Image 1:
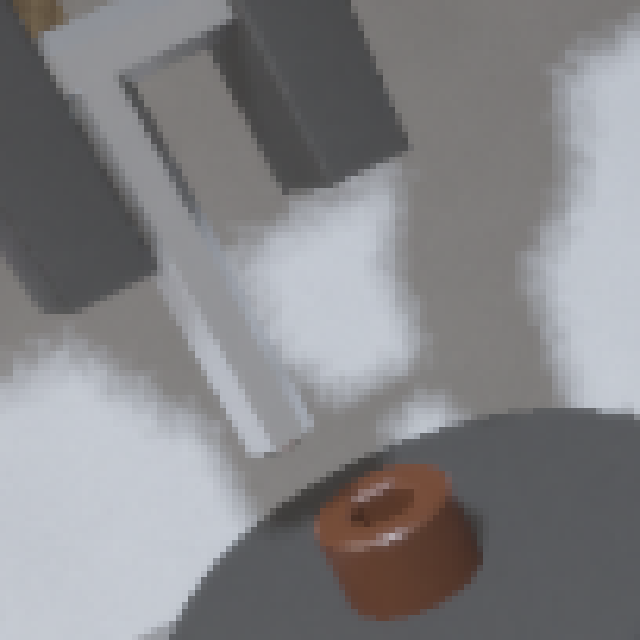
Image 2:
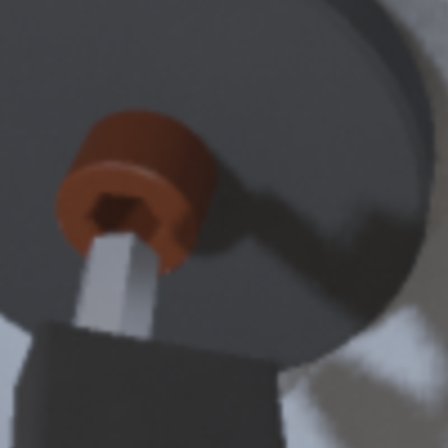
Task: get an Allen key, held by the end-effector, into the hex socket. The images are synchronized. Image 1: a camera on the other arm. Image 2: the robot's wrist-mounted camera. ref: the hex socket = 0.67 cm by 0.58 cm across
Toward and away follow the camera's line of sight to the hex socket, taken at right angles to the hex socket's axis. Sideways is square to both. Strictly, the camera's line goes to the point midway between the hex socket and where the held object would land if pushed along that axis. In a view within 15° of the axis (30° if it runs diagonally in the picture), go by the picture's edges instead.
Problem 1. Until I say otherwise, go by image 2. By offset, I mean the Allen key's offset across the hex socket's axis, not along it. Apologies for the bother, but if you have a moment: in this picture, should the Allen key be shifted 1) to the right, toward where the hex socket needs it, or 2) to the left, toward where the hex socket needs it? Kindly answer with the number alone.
2

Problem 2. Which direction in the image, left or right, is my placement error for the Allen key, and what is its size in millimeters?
Right, 0.9 mm

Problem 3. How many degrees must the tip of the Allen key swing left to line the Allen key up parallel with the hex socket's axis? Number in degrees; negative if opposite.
-10

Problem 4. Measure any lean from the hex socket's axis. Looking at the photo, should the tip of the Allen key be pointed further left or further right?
It should be pointed further right.

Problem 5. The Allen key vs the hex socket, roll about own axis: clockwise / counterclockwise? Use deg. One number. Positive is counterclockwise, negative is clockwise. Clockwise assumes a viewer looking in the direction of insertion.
+9

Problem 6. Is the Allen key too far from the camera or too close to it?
Too close to the camera, by 5.4 mm.

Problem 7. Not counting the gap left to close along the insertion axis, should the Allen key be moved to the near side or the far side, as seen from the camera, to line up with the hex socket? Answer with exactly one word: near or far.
far
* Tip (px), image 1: (283, 441)
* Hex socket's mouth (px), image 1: (381, 502)
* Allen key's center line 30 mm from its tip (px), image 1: (115, 128)
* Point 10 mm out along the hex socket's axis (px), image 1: (339, 411)
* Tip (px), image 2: (122, 256)
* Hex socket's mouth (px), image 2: (124, 224)
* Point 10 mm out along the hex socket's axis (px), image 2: (92, 298)
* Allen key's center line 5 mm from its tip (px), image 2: (115, 300)
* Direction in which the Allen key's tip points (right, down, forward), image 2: [0.10, -0.60, 0.79]
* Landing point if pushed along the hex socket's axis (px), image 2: (151, 185)
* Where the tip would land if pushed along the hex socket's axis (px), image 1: (325, 528)
